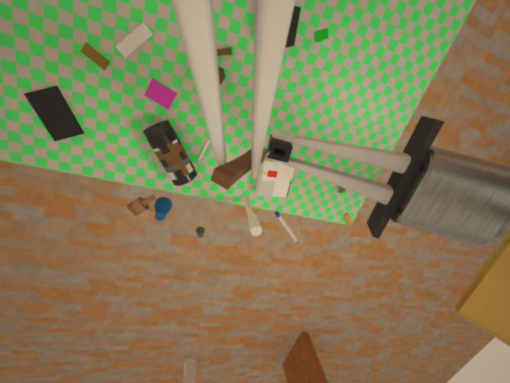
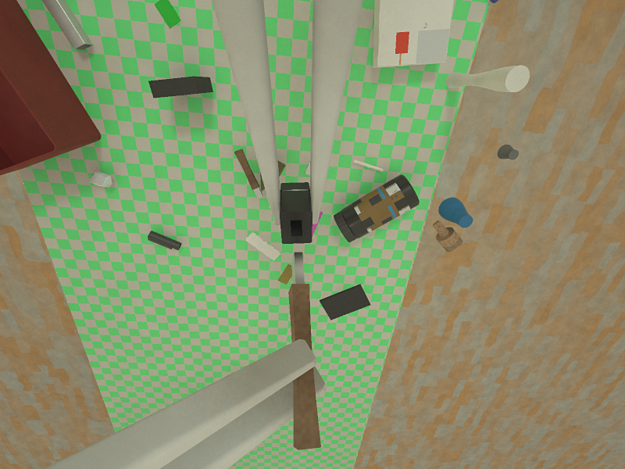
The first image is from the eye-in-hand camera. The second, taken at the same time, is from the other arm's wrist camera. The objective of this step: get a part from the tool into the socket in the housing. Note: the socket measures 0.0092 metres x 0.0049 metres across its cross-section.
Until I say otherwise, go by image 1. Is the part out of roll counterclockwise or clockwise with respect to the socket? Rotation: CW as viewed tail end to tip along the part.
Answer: clockwise
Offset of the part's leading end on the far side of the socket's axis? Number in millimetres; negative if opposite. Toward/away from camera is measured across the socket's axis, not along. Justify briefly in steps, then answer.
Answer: Image 1: tip at x=265, y=150, socket at x=279, y=152
Image 2: tip at x=296, y=255, socket at x=296, y=228
Let g be the gap along the axis, d the offset away from image 1's camera, and s the offset to the right in image 1
s ≈ -10.9 mm
In image 1 it looks -2.9 mm out along the axis: 0.29 g + 0.95 d + 0.1 s = -2.9
In image 2 it looks 12.4 mm out along the axis: 0.64 g - 0.23 d - 0.73 s = 12.4
Solving: g = 5.6 mm, d = -3.6 mm
Answer: -3.6
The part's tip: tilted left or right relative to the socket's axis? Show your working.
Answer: Tip at x=265, y=150
50 mm back along its center line: x=237, y=168
If it were straight, that would be at x=264, y=174
The difference has a component of 26.3 px left
At about 1.73 px/mm, that's 26.3 / 1.73 = 15.2 mm
Its tail end leans asin(15.2 / 50) = 18° that way, so its tip points right
Answer: right
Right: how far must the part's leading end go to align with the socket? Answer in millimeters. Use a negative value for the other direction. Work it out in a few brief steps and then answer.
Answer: Tip at x=265, y=150, socket at x=279, y=152
Gap along the axis ≈ 5.6 mm
Pushed straight in, it lands at x=265, y=148
Its miss has a component of 13.9 px left
Scale that way ≈ 1.28 px/mm
Offset = 13.9 / 1.28 = 10.9 mm
Answer: 10.9
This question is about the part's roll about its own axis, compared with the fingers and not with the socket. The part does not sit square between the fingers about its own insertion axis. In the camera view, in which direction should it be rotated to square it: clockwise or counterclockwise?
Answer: Counterclockwise
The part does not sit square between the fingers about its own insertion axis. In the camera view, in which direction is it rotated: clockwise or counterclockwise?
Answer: Clockwise
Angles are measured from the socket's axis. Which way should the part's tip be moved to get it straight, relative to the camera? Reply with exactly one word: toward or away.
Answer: toward
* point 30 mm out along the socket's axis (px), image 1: x=281, y=164
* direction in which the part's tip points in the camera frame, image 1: [0.36, -0.36, 0.86]
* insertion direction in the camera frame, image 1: [0.05, -0.43, 0.90]
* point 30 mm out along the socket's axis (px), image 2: x=298, y=281
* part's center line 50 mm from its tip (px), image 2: x=303, y=379
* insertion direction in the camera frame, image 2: [-0.06, -0.66, 0.75]
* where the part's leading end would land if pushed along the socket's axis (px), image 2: x=296, y=247
